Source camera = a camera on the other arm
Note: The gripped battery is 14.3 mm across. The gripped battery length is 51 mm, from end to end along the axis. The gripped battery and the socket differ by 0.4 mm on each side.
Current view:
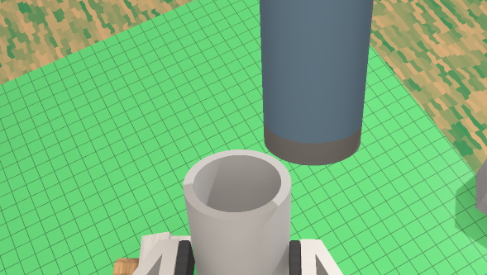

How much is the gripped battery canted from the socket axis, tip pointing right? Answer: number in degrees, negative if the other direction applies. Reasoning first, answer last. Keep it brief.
Tip at (312, 141)
10 mm back along its center line: (313, 78)
If it were straight, that would be at (315, 81)
The difference has a component of 0.6 px left
At about 7.29 px/mm, that's 0.6 / 7.29 = 0.1 mm
Its rear end leans asin(0.1 / 10) = 1° that way, so its tip points right
So: 1

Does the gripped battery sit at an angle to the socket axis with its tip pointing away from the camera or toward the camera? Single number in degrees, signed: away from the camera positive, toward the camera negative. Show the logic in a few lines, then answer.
Tip at (312, 141)
10 mm back along its center line: (313, 78)
If it were straight, that would be at (315, 81)
The difference has a component of 3.7 px away from the camera
At about 3.72 px/mm, that's 3.7 / 3.72 = 1.0 mm
Its rear end leans asin(1.0 / 10) = 6° that way, so its tip points toward the camera
So: -6

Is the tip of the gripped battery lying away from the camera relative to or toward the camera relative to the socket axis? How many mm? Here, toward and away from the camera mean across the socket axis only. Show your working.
Tip at (312, 141), socket at (237, 181)
Gap along the axis ≈ 12.1 mm
Pushed straight in, it lands at (309, 201)
Its miss has a component of 20.0 px toward the camera
Scale that way ≈ 3.95 px/mm
Offset = 20.0 / 3.95 = 5.1 mm
So: toward, 5.1 mm

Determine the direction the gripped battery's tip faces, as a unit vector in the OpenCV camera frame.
[0.01, 0.81, 0.59]
